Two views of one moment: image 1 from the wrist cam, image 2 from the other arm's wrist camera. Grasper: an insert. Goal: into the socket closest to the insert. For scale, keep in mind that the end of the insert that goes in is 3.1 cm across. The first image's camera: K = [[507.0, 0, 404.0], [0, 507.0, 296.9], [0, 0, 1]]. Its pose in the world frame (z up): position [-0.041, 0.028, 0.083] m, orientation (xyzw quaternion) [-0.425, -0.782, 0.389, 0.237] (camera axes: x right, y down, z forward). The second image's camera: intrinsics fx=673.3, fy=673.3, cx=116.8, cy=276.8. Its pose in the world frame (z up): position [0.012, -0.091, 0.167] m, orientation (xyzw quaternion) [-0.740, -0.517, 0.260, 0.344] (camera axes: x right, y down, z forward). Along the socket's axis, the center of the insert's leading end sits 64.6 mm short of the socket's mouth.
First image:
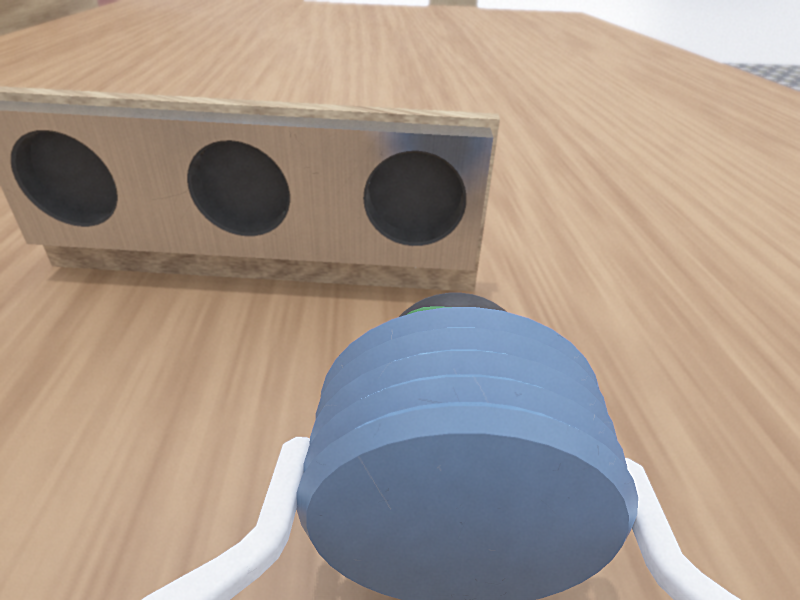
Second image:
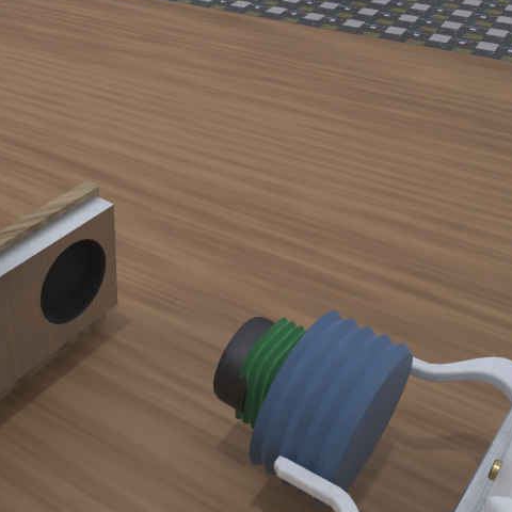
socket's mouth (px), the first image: (414, 201)
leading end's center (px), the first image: (453, 344)
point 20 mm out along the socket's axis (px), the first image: (412, 230)
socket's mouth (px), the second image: (74, 282)
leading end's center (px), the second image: (239, 356)
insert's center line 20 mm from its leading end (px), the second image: (293, 386)
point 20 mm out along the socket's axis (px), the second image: (115, 305)
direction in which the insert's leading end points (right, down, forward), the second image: [-0.75, -0.40, 0.53]
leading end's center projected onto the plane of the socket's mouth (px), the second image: (96, 278)
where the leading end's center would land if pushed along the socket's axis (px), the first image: (447, 217)
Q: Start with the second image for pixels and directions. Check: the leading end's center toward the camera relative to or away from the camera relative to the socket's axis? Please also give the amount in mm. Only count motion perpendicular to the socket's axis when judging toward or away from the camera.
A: 11.3 mm away
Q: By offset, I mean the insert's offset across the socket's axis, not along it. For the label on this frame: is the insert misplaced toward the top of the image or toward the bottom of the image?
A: Top
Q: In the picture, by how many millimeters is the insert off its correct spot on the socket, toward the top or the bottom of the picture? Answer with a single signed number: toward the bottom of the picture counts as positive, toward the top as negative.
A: -5.2 mm
